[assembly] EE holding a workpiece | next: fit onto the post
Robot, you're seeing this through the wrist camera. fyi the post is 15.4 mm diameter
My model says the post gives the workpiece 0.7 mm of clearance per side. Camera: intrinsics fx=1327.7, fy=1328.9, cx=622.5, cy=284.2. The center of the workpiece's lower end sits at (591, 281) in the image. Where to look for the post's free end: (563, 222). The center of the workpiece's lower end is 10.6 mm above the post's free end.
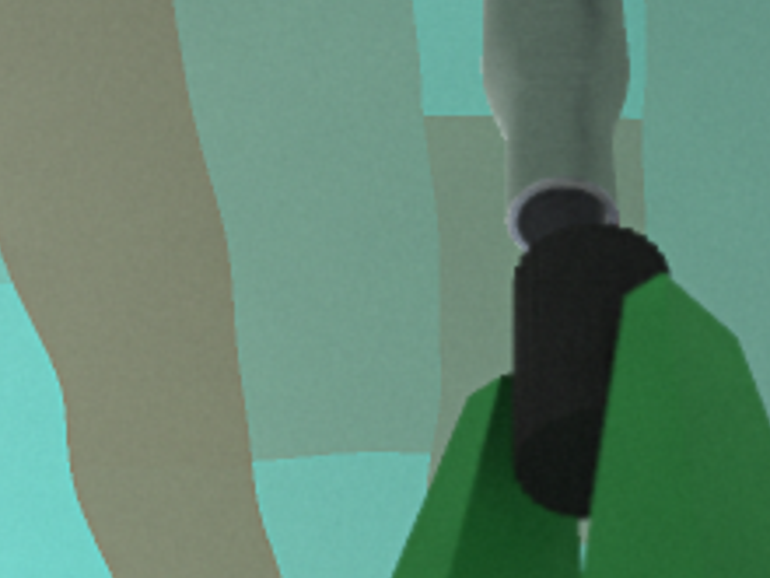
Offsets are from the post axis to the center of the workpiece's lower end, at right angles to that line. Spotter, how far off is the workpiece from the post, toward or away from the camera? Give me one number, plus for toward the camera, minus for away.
-1.2 mm

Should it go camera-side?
Yes.

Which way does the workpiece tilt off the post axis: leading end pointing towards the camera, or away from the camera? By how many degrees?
0 deg

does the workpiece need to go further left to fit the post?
yes

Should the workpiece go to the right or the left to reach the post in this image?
The left

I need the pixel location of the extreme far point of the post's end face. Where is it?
(565, 263)

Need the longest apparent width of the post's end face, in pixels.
113

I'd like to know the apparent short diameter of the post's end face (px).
85

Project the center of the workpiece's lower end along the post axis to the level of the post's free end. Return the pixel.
(588, 227)

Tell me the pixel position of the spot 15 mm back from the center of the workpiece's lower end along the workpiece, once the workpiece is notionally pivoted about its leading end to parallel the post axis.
(597, 365)
